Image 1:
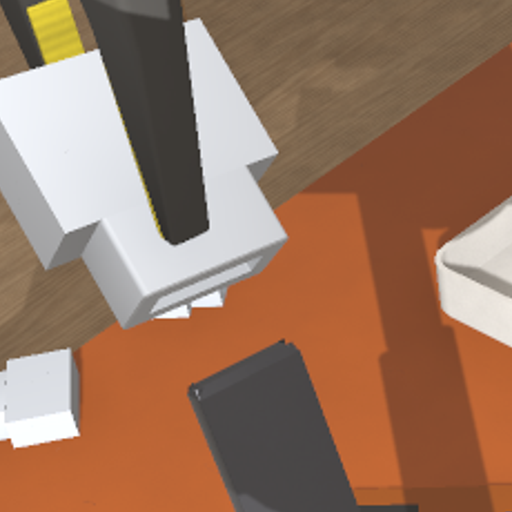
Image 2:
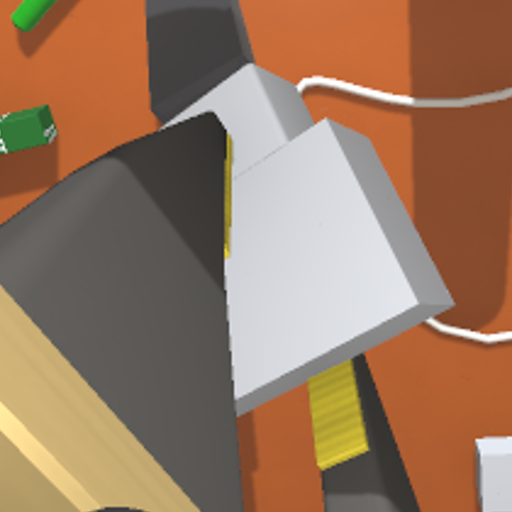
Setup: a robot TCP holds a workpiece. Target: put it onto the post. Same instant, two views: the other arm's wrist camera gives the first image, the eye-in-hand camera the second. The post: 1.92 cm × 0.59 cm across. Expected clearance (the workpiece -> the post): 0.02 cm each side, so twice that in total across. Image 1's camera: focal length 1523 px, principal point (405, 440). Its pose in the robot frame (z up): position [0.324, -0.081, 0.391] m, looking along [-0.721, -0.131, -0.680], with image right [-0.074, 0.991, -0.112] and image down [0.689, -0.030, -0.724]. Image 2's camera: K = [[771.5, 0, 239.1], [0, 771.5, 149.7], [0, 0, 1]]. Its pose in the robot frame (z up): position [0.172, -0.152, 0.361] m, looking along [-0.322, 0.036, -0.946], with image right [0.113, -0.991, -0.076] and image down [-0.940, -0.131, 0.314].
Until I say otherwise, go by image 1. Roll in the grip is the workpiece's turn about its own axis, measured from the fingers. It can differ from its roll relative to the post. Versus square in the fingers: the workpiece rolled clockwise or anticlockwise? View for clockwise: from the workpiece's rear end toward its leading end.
anticlockwise

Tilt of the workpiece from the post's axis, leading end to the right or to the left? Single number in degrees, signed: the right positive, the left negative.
8

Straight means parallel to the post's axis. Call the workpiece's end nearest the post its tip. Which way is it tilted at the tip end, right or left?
right

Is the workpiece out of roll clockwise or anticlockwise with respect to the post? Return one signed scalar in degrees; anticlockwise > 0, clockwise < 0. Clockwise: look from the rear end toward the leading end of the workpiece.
11

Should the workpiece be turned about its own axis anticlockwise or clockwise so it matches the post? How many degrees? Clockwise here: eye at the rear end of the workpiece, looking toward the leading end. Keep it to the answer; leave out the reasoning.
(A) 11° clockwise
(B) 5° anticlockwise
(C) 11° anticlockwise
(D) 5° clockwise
A

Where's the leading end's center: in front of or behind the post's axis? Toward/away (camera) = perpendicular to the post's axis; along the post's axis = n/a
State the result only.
in front

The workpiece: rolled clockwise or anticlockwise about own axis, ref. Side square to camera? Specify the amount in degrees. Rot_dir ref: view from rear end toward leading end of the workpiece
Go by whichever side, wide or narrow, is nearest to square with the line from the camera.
anticlockwise, 27°

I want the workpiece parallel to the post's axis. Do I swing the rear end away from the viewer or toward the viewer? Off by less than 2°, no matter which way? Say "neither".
toward
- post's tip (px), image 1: (240, 364)
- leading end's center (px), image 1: (206, 284)
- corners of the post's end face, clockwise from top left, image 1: (185, 385), (281, 337), (294, 342), (197, 391)
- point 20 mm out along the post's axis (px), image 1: (196, 252)
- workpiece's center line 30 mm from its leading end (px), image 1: (113, 122)
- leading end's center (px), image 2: (205, 123)
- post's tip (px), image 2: (205, 98)
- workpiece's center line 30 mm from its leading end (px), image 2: (281, 305)
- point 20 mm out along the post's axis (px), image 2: (216, 168)
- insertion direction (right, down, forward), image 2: [-0.12, -0.59, 0.80]
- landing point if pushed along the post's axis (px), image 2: (197, 69)
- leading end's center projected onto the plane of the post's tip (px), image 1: (242, 375)

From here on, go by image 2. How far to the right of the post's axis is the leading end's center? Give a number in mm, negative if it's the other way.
-0.6
